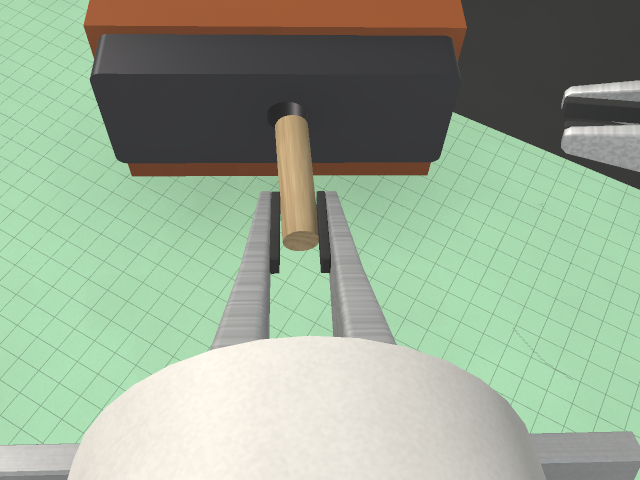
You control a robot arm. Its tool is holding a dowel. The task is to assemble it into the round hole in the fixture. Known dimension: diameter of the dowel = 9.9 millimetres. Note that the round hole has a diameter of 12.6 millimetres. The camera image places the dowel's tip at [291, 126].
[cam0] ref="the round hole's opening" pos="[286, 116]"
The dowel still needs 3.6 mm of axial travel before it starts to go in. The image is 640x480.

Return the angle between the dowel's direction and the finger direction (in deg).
22
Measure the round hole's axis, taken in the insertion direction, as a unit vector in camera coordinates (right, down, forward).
[-0.03, -0.84, 0.55]
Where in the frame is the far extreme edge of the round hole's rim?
[286, 131]
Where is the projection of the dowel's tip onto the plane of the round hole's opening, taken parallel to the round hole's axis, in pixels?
[291, 117]
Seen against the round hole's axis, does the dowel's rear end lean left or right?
right
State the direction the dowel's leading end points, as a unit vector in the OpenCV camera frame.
[-0.09, -0.84, 0.54]
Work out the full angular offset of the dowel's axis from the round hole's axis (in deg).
3
